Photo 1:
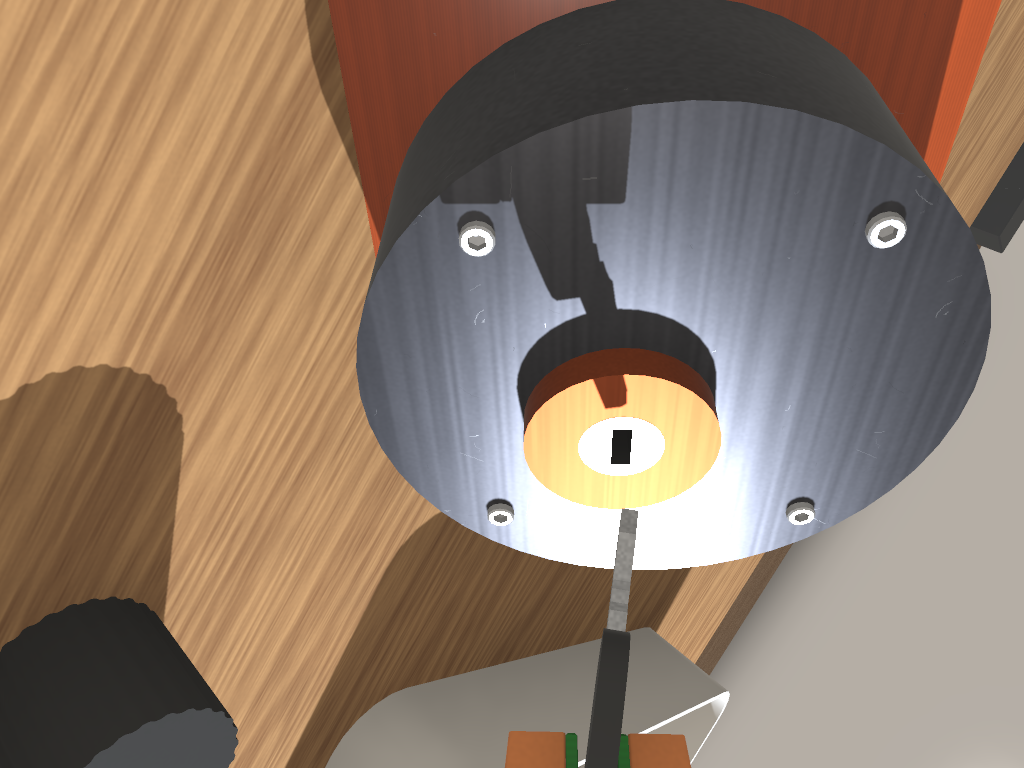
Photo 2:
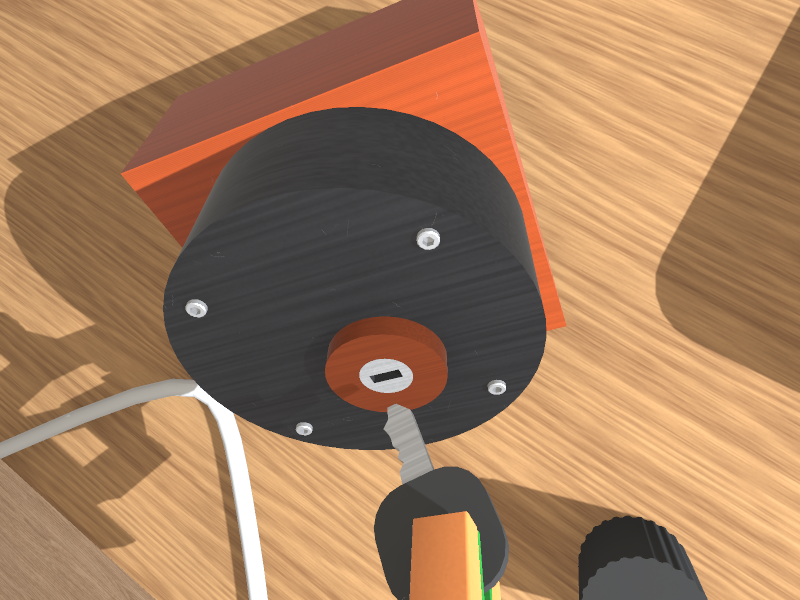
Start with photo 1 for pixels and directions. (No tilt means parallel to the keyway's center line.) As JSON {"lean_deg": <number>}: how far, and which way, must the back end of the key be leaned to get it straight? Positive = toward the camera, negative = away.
{"lean_deg": 16}
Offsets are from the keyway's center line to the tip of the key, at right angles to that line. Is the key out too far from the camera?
Yes
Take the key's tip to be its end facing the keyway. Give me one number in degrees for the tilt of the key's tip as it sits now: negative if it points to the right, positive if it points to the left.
-11°
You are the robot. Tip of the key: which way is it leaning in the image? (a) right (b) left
a
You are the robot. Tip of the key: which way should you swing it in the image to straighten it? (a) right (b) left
b
